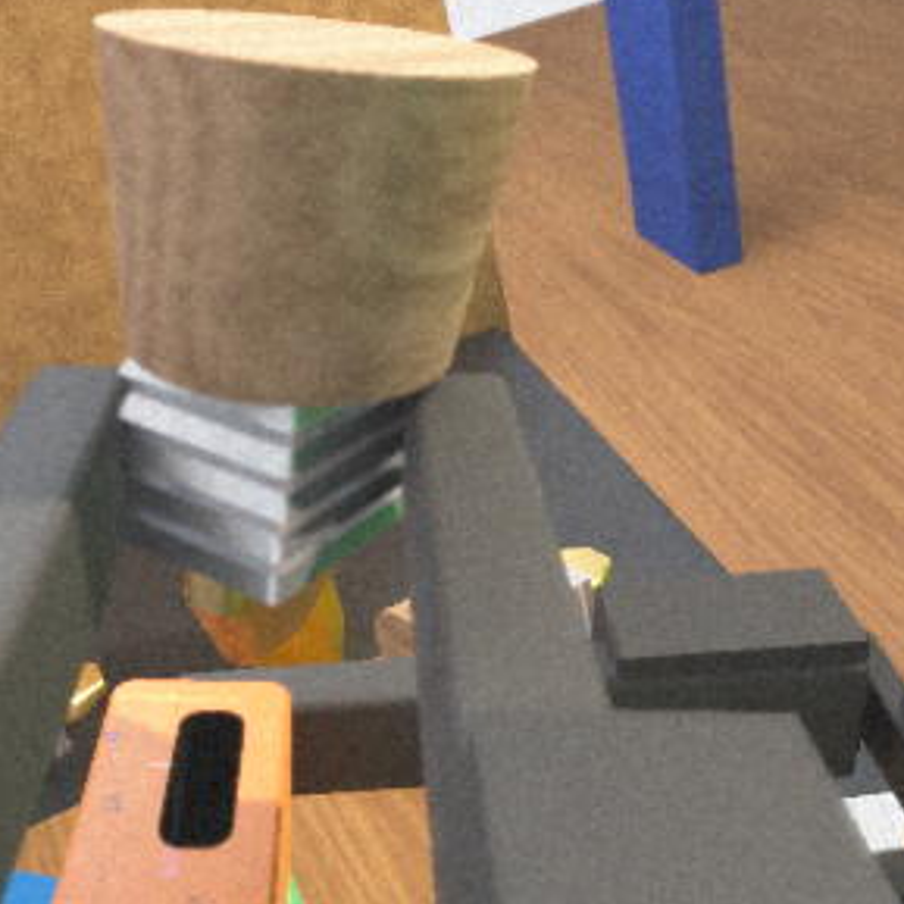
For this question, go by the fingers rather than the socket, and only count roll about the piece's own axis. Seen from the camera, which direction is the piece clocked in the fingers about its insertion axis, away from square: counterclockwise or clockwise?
clockwise

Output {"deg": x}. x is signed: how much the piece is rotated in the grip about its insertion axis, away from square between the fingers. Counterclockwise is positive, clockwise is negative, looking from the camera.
{"deg": -31}

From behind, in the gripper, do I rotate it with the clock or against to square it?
against

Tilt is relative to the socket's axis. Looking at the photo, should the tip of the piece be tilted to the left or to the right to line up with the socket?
To the right.

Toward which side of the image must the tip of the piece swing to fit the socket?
Right

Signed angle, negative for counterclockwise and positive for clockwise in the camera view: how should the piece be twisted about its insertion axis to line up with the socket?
-31°

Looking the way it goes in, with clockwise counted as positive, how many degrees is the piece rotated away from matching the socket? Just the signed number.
+31

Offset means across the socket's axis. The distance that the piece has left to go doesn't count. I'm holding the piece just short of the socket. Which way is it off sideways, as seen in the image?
Right.

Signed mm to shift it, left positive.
9.6 mm

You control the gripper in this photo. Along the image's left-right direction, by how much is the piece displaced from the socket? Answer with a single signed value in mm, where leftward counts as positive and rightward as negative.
-9.6 mm
